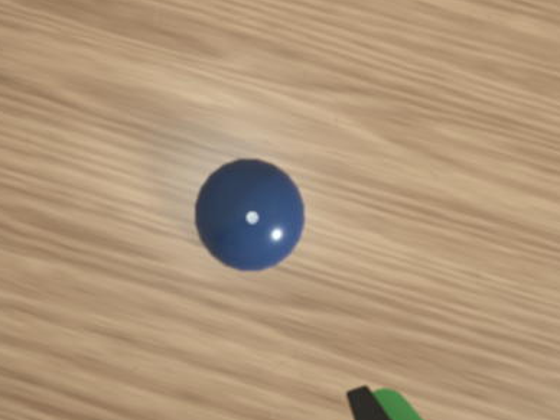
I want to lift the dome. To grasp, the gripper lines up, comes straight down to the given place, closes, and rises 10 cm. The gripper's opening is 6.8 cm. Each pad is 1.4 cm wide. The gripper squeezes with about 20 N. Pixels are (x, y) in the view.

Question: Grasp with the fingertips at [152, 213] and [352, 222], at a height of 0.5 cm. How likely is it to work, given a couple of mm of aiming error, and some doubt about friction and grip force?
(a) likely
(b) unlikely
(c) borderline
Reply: a
